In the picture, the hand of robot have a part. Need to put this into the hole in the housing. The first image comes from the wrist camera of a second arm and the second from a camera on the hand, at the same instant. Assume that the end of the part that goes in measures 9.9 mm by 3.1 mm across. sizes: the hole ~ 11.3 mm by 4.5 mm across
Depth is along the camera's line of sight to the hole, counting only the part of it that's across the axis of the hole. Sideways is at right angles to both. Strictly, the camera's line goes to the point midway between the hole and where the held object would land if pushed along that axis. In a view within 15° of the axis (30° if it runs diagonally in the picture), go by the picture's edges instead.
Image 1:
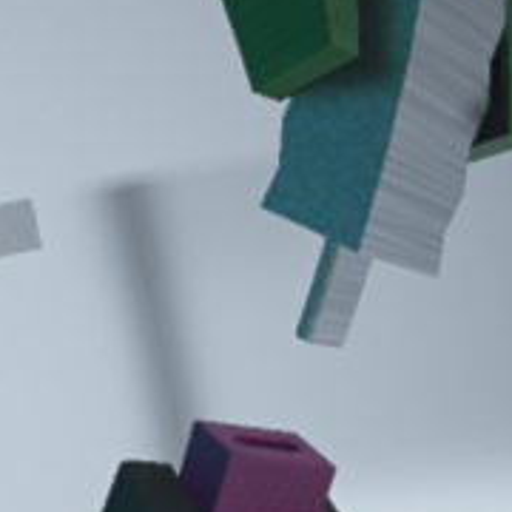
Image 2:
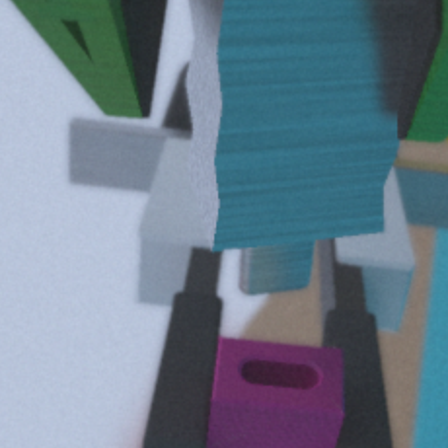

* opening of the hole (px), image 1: (266, 441)
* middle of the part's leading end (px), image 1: (319, 341)
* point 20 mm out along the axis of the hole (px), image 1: (303, 303)
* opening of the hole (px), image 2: (280, 372)
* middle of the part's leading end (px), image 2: (274, 285)
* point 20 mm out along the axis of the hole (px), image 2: (299, 274)
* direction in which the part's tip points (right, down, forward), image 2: [-0.09, 0.79, 0.61]
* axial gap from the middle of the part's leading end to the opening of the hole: 0.016 m
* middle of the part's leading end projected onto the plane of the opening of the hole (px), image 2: (261, 360)
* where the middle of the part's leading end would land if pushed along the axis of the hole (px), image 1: (288, 449)
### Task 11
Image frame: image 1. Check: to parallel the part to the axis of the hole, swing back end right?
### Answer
no
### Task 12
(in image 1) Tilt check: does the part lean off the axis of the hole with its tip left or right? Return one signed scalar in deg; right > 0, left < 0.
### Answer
-5
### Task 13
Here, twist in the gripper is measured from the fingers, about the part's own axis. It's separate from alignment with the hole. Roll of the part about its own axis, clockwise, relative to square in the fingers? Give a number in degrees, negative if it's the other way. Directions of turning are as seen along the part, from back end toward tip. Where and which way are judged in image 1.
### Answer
-17
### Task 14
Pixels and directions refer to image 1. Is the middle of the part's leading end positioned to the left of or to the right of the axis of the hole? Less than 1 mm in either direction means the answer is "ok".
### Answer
right
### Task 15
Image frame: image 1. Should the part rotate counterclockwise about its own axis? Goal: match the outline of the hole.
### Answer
no
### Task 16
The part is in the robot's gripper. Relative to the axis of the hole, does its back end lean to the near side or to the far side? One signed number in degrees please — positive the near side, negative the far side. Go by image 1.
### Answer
+1
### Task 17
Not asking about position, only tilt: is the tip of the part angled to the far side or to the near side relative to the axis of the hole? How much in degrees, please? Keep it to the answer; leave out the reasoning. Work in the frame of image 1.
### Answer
1° to the far side
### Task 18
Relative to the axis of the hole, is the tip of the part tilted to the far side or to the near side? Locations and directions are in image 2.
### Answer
near side
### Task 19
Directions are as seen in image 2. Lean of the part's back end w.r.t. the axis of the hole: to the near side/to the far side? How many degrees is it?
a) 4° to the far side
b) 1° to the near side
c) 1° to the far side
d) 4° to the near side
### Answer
a
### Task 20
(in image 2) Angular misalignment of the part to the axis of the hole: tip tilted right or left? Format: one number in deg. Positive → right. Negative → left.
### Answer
+4
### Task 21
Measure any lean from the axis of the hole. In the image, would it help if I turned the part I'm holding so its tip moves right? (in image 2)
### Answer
No
